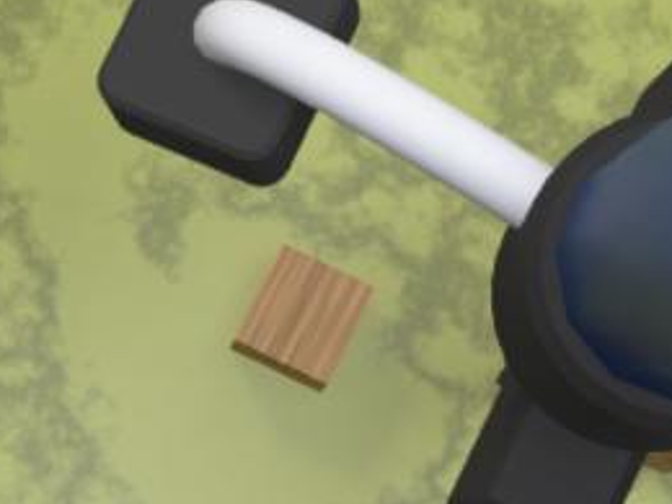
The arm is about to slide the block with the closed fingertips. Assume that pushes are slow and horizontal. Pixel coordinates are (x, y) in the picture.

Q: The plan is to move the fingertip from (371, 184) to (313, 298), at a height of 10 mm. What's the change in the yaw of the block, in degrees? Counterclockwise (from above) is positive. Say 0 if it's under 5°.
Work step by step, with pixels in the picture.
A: In the picture, it goes mostly down.
The center of mass is at (301, 318).
The push's line passes through the center of mass.
Pushing down, through the center of mass, slides it with almost no turn.
Answer: 0
